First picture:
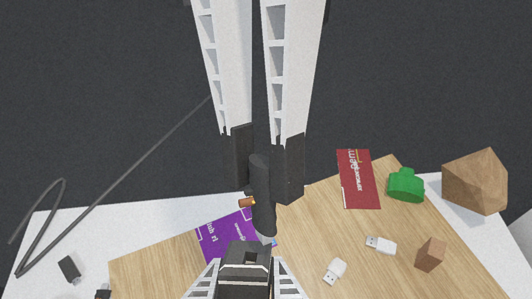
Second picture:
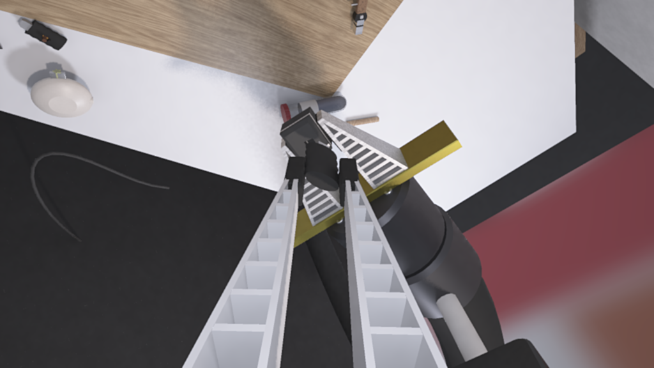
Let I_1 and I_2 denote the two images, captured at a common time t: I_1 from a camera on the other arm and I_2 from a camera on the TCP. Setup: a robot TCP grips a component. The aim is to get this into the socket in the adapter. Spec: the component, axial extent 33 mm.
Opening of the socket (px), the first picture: (250, 257)
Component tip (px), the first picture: (264, 240)
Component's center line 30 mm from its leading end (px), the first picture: (261, 167)
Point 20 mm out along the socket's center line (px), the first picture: (247, 211)
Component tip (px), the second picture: (321, 145)
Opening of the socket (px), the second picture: (312, 145)
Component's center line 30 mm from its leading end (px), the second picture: (322, 178)
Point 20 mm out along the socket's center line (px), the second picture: (310, 163)
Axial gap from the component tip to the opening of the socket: 7.6 mm
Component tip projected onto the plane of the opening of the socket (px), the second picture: (321, 139)
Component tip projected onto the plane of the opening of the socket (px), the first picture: (265, 257)
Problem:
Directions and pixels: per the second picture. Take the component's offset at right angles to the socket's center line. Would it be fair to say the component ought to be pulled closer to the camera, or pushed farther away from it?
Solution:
pushed
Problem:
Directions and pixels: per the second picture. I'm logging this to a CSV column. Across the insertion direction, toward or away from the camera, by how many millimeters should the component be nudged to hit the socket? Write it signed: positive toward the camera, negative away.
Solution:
-3.6
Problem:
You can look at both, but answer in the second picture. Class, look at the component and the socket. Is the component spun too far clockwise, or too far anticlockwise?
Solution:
anticlockwise
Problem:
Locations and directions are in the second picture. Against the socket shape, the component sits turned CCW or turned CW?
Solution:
CCW
